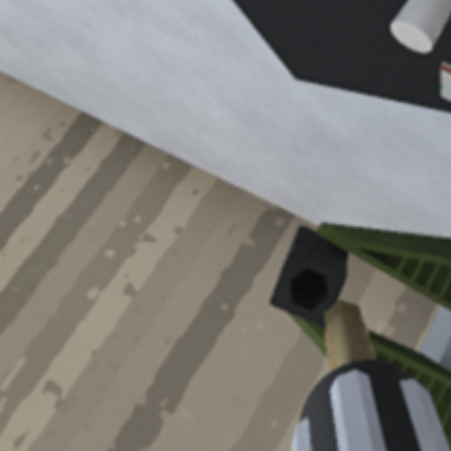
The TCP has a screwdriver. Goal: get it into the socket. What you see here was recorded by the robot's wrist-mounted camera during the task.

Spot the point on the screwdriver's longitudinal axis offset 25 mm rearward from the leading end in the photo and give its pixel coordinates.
[352, 362]

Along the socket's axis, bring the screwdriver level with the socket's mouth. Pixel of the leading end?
[343, 306]

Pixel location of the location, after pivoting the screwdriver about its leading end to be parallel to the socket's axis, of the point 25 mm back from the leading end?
[342, 349]

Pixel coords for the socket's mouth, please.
[308, 289]

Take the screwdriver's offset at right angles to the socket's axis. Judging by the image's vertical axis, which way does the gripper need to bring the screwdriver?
Up

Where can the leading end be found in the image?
[343, 318]

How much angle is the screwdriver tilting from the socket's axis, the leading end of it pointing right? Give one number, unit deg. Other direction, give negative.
-5

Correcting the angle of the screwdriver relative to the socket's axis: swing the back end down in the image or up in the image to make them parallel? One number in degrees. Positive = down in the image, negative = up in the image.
-6

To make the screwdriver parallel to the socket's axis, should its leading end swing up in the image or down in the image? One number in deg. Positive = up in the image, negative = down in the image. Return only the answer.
-6

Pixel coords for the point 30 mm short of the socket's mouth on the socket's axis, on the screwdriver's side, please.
[302, 320]
